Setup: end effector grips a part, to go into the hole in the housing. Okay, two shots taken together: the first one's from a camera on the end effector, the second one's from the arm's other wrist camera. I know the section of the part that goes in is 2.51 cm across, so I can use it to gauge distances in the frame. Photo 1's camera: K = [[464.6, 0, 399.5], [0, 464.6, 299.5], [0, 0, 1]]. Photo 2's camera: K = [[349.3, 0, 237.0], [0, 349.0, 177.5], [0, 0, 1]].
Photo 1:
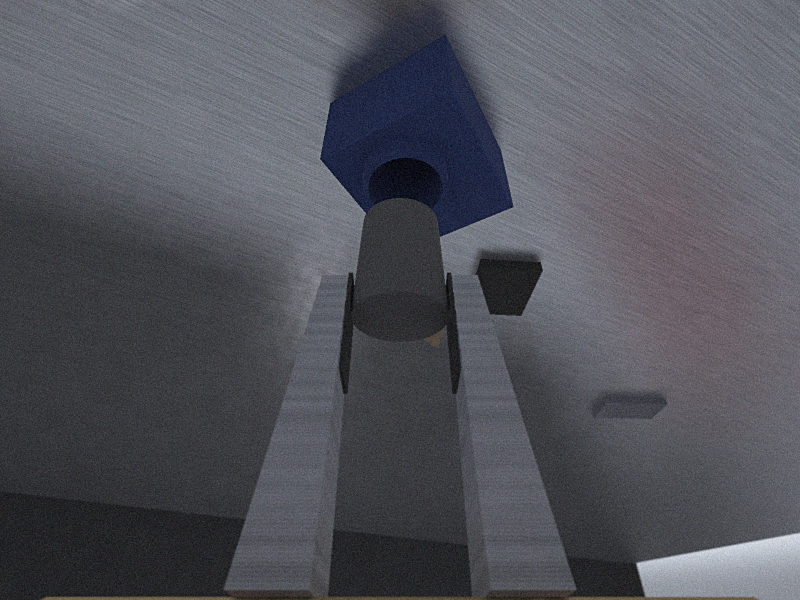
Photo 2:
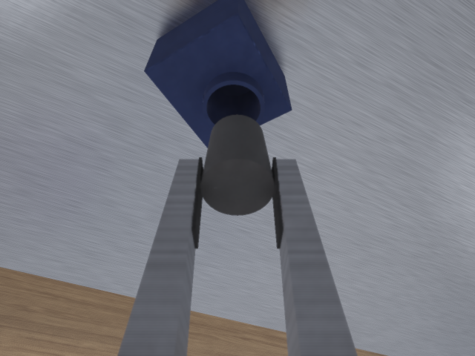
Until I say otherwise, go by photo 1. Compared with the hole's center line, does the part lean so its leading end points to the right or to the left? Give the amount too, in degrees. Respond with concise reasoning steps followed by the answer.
Leading end at x=400, y=225
30 mm back along its center line: x=399, y=306
If it were straight, that would be at x=400, y=300
The difference has a component of 0.4 px to the left
At about 3.64 px/mm, that's 0.4 / 3.64 = 0.1 mm
Its back end leans asin(0.1 / 30) = 0° that way
=> 0 deg
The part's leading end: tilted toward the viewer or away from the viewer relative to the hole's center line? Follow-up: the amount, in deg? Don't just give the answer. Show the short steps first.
Leading end at x=400, y=225
30 mm back along its center line: x=399, y=306
If it were straight, that would be at x=400, y=300
The difference has a component of 5.6 px away from the viewer
At about 2.22 px/mm, that's 5.6 / 2.22 = 2.5 mm
Its back end leans asin(2.5 / 30) = 5° that way, so its leading end points toward the viewer
=> 5 deg toward
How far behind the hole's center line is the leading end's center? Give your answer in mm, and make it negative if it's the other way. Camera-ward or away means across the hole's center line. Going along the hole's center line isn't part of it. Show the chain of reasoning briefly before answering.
Photo 1: leading end at x=400, y=225, hole at x=405, y=189
Photo 2: leading end at x=237, y=138, hole at x=233, y=109
Let g be the gap along the axis, d the offset away from photo 1's camera, and s the offset to the right in photo 1
s ≈ -1.6 mm
In photo 1 it looks 10.8 mm out along the axis: 0.62 g + 0.78 d + 0.01 s = 10.8
In photo 2 it looks 12.6 mm out along the axis: 0.53 g - 0.85 d + 0.02 s = 12.6
Solving: g = 20.3 mm, d = -2.2 mm
=> -2.2
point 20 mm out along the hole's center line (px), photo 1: x=405, y=230
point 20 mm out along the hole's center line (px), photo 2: x=233, y=134
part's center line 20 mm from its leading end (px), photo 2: x=237, y=165
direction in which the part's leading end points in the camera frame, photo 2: [-0.01, -0.62, 0.78]
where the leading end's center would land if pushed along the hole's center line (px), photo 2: x=236, y=113
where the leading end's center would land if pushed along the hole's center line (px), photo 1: x=400, y=184
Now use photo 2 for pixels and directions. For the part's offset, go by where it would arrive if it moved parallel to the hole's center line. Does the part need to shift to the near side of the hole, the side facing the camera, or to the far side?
near
